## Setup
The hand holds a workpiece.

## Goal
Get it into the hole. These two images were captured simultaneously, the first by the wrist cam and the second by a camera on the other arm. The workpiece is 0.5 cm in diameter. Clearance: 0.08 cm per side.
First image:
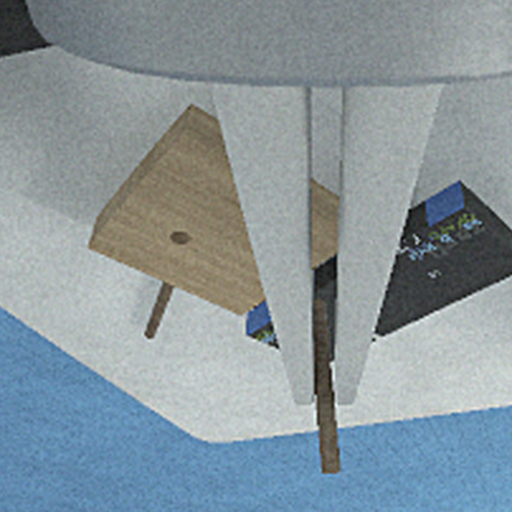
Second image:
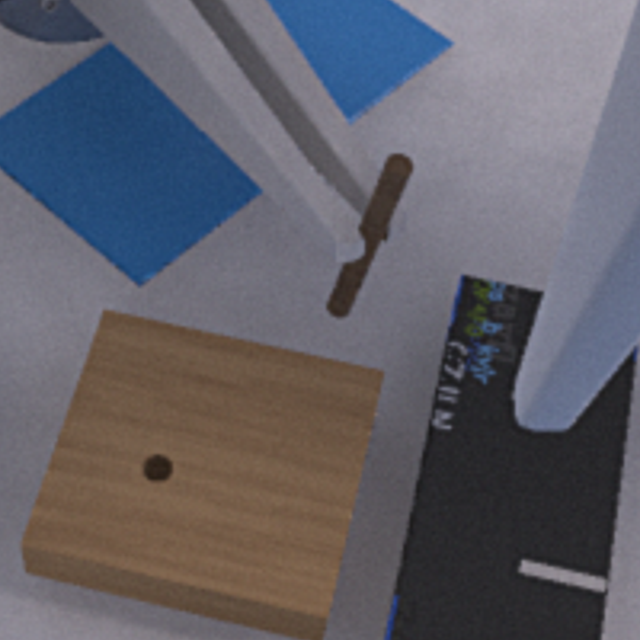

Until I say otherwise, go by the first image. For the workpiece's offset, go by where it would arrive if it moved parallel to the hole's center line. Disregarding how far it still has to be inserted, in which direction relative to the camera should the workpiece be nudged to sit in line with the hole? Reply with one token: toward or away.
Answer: away

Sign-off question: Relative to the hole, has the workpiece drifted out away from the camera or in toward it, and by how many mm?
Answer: In toward the camera, 9.6 mm

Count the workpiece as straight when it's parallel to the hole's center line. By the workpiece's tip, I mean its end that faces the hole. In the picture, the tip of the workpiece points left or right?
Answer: left

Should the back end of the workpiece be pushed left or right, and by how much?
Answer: Left, 6°

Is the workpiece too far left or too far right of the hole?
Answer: right

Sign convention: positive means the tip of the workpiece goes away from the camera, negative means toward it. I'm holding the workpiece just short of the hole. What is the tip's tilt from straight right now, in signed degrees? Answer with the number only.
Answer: -5

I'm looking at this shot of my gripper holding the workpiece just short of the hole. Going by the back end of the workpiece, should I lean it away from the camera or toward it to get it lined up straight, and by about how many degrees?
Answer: Toward the camera, 5°

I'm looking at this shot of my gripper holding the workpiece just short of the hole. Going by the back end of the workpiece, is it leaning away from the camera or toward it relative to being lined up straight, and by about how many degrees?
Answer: Away from the camera, 5°
